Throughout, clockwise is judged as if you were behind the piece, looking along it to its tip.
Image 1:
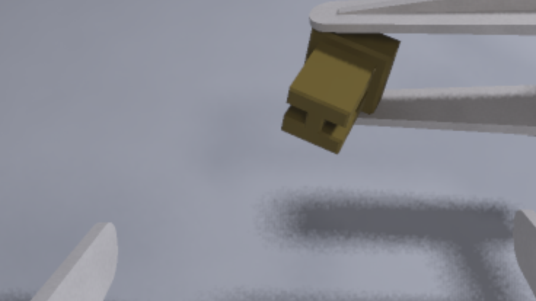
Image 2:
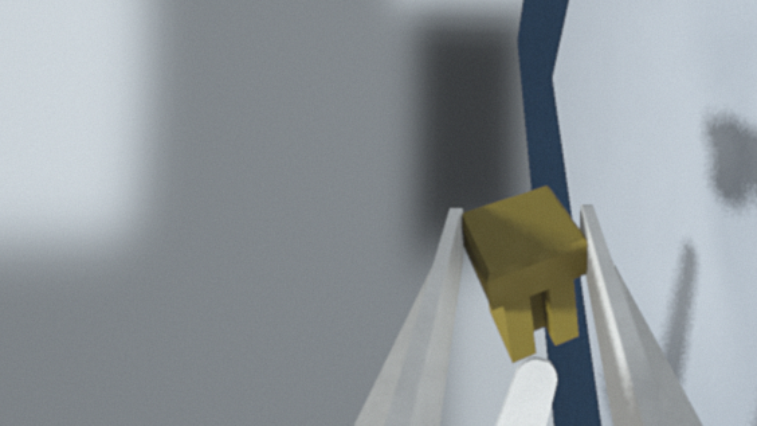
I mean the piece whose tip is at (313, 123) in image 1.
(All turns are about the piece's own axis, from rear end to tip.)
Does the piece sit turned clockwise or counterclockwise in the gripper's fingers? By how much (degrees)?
Counterclockwise, 20°
